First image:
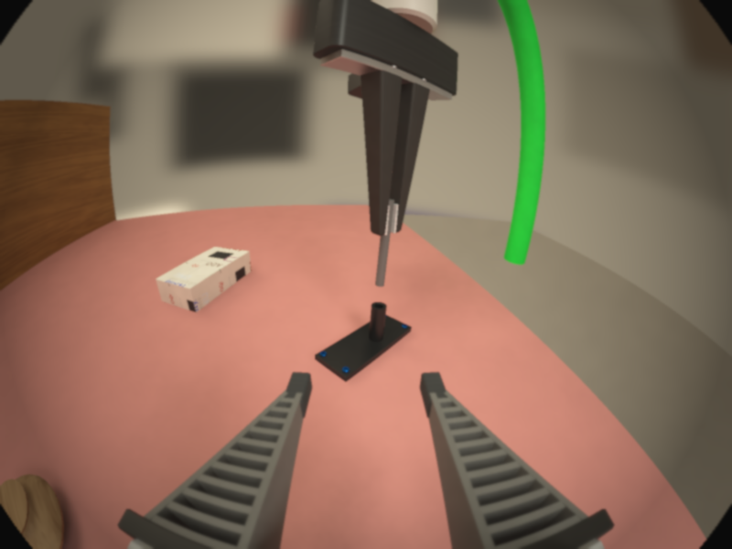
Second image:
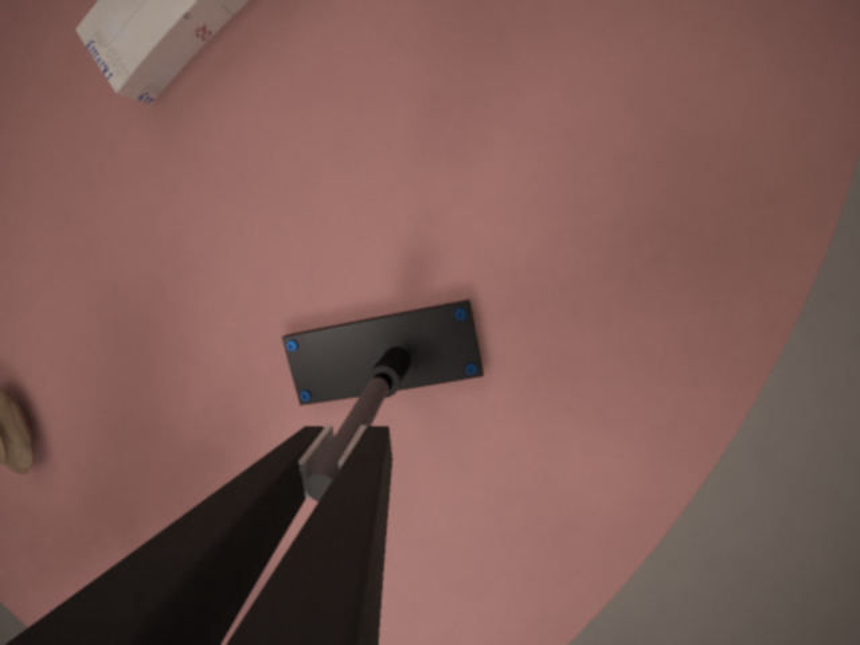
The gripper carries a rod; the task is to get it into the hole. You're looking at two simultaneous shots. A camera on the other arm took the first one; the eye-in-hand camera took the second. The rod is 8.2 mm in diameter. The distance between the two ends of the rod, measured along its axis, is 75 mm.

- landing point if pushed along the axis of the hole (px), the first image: (377, 303)
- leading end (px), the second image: (377, 387)
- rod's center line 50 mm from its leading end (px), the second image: (346, 444)
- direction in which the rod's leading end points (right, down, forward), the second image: [0.08, -0.20, 0.98]
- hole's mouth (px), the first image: (379, 305)
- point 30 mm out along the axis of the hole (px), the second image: (367, 406)
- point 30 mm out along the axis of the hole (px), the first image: (381, 275)
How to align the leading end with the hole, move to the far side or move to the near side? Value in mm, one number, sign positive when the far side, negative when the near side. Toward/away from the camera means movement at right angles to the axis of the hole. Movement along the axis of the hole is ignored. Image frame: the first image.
-4
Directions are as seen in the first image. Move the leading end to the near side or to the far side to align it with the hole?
near side
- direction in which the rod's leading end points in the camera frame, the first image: [-0.08, 0.91, 0.41]
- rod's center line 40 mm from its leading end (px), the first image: (384, 241)
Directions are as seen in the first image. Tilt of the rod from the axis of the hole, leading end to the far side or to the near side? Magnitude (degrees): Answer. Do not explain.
0°
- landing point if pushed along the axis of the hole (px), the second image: (387, 373)
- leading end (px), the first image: (379, 284)
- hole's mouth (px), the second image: (382, 382)
